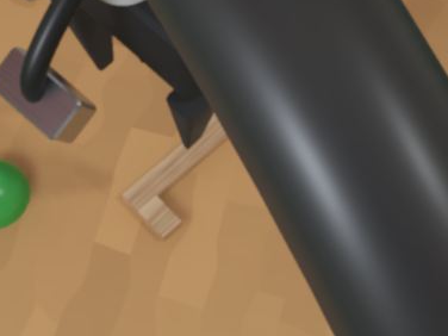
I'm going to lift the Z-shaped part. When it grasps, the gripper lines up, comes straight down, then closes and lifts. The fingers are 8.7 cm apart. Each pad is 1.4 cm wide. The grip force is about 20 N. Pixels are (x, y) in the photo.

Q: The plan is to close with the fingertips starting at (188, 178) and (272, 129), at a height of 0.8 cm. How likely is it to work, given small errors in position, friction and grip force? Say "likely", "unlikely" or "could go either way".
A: unlikely
